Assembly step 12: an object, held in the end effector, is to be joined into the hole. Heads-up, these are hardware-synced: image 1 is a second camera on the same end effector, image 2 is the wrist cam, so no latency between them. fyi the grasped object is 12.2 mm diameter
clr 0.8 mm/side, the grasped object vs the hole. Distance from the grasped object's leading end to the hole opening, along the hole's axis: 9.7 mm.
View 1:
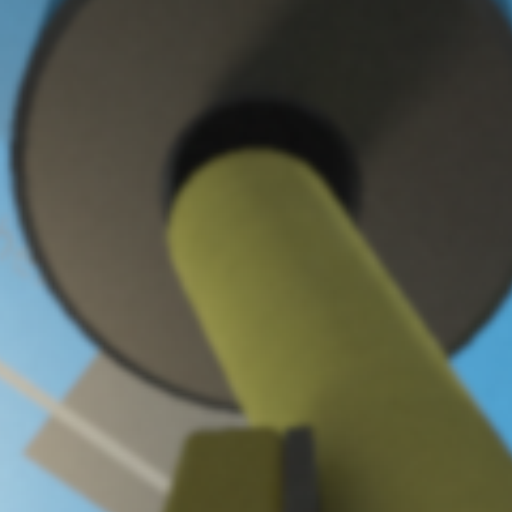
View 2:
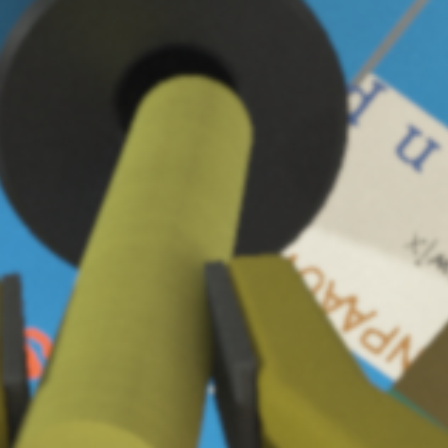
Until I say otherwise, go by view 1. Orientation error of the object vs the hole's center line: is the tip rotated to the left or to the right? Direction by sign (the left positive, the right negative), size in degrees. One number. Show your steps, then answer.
Tip at (253, 233)
30 mm back along its center line: (337, 375)
If it were straight, that would be at (249, 380)
The difference has a component of 87.2 px to the right
At about 16.32 px/mm, that's 87.2 / 16.32 = 5.3 mm
Its back end leans asin(5.3 / 30) = 10° that way, so its tip points to the left
Answer: 10
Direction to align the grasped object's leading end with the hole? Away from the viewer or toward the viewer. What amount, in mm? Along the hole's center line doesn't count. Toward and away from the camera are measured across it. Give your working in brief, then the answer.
View 1: tip at (253, 233), hole at (261, 190)
View 2: tip at (192, 132), hole at (178, 108)
Let g be the gap along the axis, d the offset away from view 1's camera, and s the offset to the right in view 1
s ≈ -0.5 mm
In view 1 it looks 3.0 mm out along the axis: 0.29 g + 0.96 d = 3.0
In view 2 it looks 2.8 mm out along the axis: 0.3 g - 0.9 d - 0.32 s = 2.8
Solving: g = 9.5 mm, d = 0.2 mm
Answer: 0.2 mm toward
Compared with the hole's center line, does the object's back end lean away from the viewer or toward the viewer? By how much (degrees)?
1° toward
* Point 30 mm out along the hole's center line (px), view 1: (259, 324)
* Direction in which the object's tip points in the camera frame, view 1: [-0.10, -0.17, 0.98]
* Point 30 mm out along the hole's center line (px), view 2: (208, 197)
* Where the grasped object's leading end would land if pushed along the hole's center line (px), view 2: (183, 106)
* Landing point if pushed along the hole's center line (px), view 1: (254, 194)
